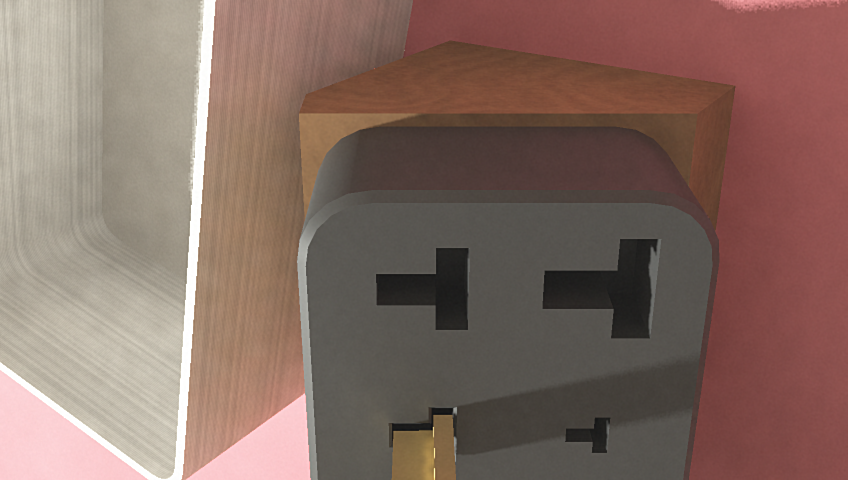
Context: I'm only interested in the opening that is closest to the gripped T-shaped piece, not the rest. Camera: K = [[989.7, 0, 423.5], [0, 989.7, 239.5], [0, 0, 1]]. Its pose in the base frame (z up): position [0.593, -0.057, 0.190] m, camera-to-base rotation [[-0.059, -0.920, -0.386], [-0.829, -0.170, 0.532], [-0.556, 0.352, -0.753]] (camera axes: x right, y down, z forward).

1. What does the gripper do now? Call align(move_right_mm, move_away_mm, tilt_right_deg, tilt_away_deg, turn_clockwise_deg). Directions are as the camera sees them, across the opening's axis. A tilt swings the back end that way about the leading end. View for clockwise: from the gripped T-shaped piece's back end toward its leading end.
align(0.0, 0.0, 0, 0, 0)
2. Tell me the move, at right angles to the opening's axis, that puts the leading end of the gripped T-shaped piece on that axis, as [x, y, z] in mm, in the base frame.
[0.0, 0.0, 0.0]
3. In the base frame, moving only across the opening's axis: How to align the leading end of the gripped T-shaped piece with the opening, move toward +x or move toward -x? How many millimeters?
0.0 mm
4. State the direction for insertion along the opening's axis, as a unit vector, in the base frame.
[0.04, 0.55, -0.83]
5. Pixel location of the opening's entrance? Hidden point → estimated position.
(422, 435)
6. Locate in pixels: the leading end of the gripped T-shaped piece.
(422, 439)
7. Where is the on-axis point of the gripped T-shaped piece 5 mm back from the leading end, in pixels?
(423, 457)
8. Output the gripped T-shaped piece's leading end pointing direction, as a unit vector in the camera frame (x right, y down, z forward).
[-0.01, -0.42, 0.91]
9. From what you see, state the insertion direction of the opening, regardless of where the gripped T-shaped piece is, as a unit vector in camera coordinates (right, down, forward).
[0.00, -0.42, 0.91]
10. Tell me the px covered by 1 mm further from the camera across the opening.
4.8
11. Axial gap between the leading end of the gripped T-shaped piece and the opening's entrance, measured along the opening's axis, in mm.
1.1 mm
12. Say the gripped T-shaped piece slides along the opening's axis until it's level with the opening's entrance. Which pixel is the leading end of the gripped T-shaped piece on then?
(422, 435)
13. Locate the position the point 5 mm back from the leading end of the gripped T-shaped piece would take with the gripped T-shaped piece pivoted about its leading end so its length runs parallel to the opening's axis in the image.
(422, 457)
